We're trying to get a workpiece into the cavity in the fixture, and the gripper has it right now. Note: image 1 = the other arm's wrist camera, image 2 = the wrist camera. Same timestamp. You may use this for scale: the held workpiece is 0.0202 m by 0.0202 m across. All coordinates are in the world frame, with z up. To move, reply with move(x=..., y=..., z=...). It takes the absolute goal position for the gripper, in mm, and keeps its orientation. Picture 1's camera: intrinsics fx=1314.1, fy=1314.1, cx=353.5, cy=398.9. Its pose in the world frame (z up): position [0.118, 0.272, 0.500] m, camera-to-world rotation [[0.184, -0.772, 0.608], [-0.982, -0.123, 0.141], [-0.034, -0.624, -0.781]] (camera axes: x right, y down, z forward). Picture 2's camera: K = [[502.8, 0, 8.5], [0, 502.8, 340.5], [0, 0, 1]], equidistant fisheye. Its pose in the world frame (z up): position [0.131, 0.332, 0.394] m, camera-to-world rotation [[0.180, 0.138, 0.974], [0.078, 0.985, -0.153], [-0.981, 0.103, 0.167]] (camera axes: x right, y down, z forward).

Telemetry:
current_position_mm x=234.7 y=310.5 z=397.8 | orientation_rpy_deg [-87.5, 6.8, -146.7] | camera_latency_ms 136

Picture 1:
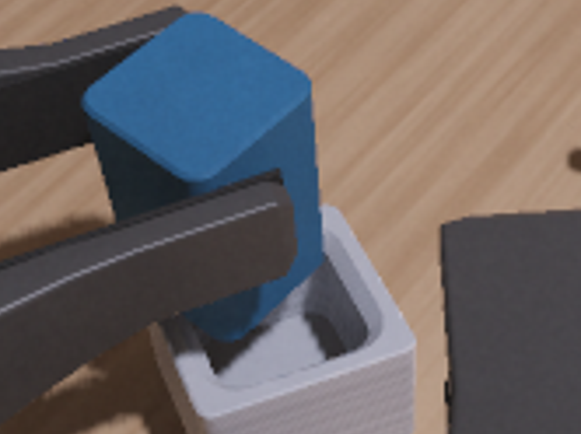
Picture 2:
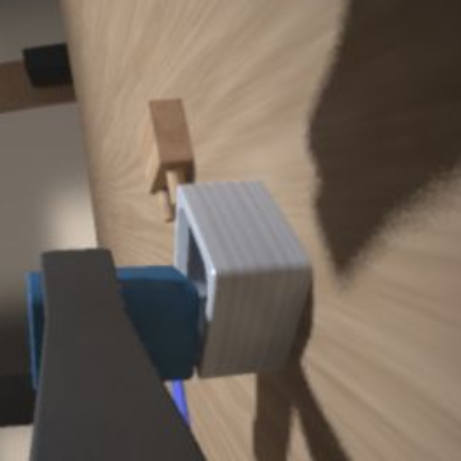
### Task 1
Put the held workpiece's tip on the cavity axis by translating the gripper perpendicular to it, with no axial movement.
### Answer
move(x=230.2, y=303.6, z=397.8)
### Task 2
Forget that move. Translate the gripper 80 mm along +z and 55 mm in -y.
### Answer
move(x=234.7, y=255.5, z=477.8)
